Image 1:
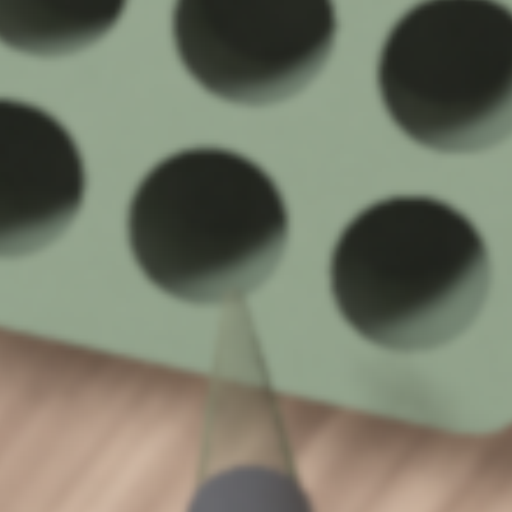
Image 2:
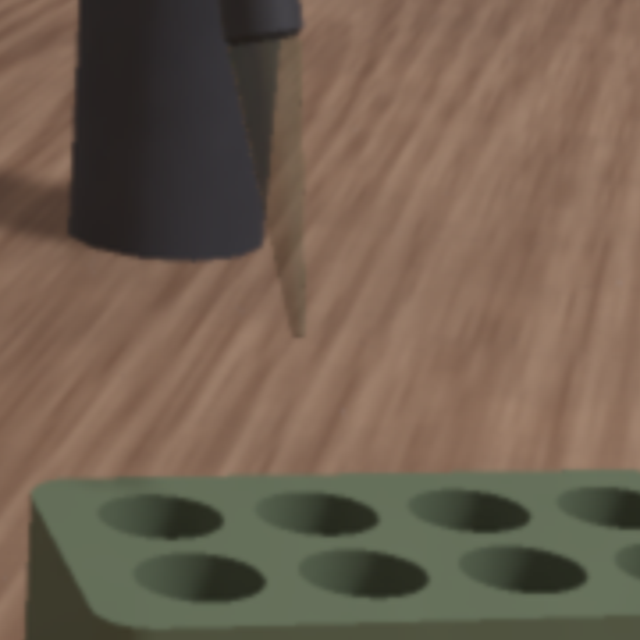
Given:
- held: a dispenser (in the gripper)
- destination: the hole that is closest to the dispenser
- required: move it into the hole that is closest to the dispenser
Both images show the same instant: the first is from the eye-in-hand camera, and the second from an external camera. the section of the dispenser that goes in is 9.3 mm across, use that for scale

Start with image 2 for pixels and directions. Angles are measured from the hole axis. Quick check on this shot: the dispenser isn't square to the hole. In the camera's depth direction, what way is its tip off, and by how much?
Toward the camera, 10°

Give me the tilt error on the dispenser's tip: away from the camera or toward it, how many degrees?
Toward the camera, 10°

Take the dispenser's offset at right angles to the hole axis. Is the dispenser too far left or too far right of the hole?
left

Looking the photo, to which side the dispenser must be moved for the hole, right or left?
Right

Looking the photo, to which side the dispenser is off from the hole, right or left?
Left

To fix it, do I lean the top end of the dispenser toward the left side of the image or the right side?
Right side

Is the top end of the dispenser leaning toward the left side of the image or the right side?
Left side
